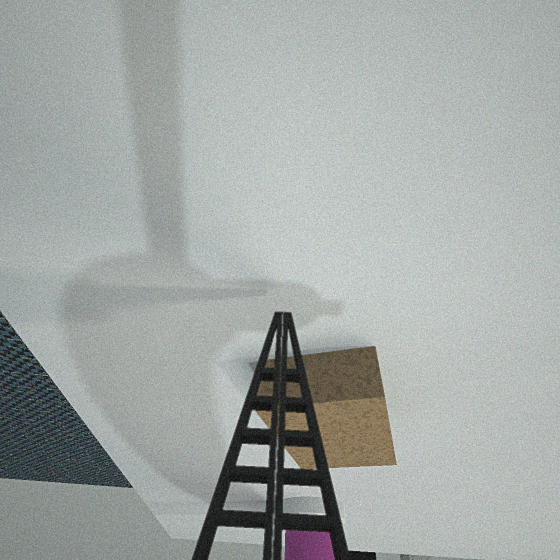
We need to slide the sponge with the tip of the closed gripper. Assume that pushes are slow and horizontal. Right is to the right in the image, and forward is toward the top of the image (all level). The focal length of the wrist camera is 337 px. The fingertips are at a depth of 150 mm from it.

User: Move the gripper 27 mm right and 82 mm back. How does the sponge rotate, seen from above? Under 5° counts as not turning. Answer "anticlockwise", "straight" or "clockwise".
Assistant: straight
